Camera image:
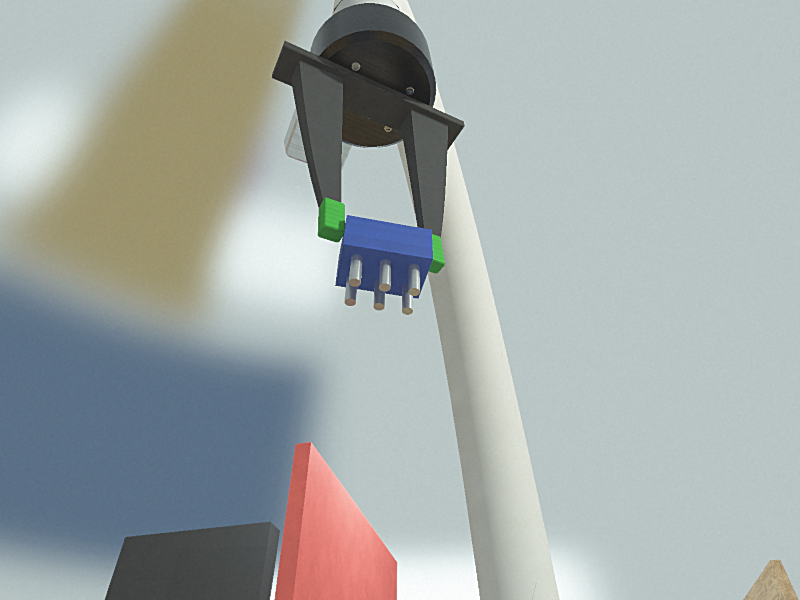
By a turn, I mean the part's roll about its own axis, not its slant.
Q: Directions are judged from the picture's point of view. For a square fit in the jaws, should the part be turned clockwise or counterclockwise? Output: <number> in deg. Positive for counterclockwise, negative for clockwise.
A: -16
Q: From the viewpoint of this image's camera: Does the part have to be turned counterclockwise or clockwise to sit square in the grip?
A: clockwise
